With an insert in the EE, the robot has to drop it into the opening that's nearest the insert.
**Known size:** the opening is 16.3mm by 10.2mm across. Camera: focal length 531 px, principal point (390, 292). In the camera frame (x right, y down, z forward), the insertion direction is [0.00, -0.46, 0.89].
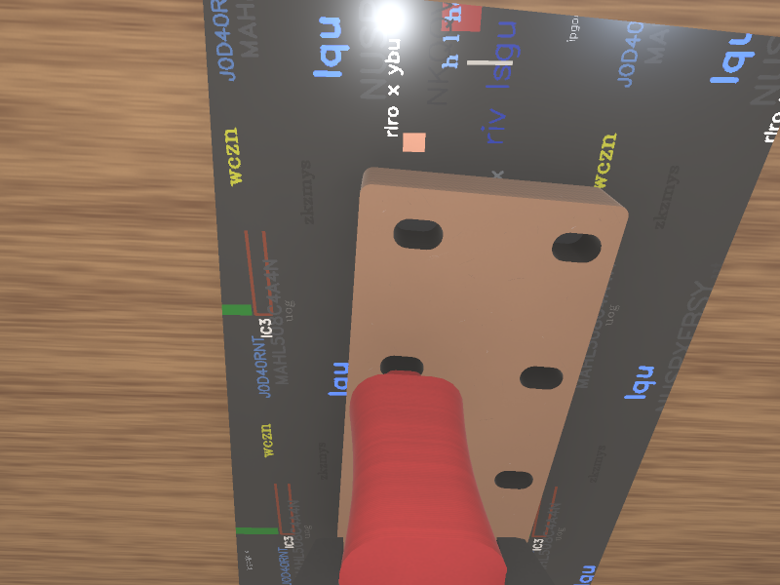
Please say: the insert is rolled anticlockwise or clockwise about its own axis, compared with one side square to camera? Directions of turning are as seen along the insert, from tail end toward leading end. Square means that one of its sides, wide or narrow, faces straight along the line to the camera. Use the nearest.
clockwise
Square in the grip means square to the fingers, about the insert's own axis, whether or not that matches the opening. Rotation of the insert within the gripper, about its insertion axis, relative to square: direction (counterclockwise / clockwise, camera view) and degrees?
clockwise, 5.4°
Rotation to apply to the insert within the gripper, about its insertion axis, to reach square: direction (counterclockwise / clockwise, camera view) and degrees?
counterclockwise, 5.4°
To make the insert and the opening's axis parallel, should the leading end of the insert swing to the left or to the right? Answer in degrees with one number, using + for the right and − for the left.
1.9
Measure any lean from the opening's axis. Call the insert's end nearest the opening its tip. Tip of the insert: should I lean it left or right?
Right.
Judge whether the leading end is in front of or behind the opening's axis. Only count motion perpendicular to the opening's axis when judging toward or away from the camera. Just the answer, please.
in front
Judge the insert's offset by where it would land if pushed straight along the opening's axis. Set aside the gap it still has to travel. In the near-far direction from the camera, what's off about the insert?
It's too near the camera.
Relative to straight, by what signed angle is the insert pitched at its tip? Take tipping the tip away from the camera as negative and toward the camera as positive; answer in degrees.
-2.8°
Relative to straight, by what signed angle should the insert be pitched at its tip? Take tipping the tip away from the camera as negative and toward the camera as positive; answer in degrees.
+2.8°
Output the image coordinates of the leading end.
(403, 380)
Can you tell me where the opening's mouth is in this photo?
(401, 367)
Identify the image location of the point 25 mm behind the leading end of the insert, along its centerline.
(407, 425)
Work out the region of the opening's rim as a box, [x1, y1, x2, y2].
[380, 355, 423, 379]
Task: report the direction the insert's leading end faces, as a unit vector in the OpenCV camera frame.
[-0.03, -0.41, 0.91]
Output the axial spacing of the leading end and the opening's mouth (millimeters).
10.8
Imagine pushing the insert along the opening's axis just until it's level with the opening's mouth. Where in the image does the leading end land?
(402, 362)
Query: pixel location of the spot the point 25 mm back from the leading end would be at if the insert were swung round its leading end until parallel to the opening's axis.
(405, 429)
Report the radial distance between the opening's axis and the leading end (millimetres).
2.3
